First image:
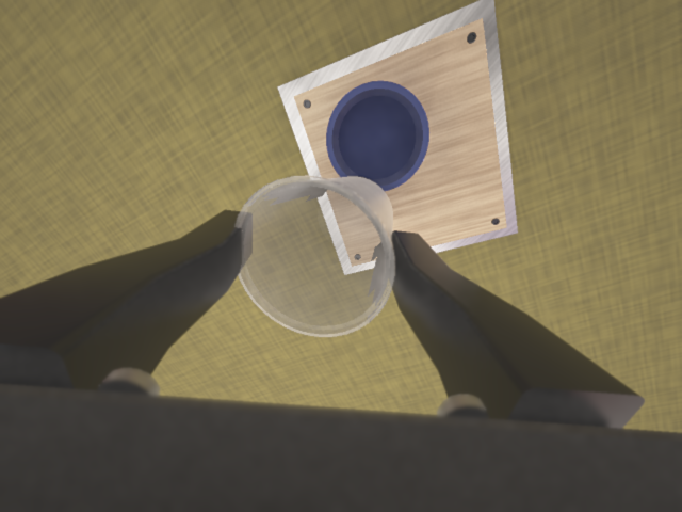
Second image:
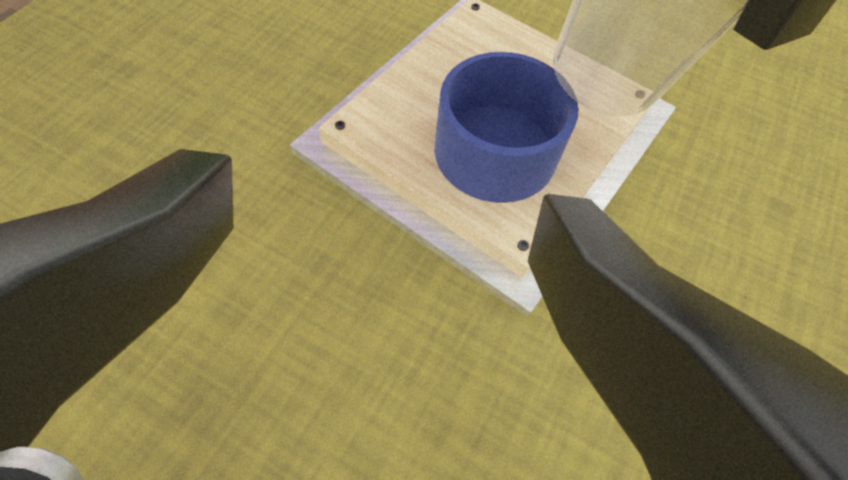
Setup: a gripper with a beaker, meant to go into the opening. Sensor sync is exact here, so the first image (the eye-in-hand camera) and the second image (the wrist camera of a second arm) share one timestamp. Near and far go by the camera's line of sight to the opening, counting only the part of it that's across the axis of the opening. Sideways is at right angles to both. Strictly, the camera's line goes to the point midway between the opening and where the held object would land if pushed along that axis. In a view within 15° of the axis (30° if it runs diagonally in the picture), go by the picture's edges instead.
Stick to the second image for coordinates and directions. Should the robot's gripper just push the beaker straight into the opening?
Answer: Not yet. Swing the beaker's rear end 5.5° left and 6.4° away from the camera, pivoting on its tip. Shift the beaker 26 mm left and 22 mm towards the camera. Then guide it straight in.
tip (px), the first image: (353, 217)
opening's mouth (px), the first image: (376, 140)
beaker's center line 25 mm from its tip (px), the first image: (339, 231)
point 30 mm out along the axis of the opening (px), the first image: (376, 142)
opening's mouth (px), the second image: (509, 99)
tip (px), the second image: (608, 68)
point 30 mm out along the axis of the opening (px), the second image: (531, 18)
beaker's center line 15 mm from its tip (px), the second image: (630, 34)
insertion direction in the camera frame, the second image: [-0.05, 0.48, 0.87]
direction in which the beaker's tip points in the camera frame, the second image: [-0.10, 0.36, 0.93]
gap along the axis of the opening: 4 mm
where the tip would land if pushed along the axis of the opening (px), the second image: (603, 78)
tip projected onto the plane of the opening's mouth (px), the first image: (354, 214)
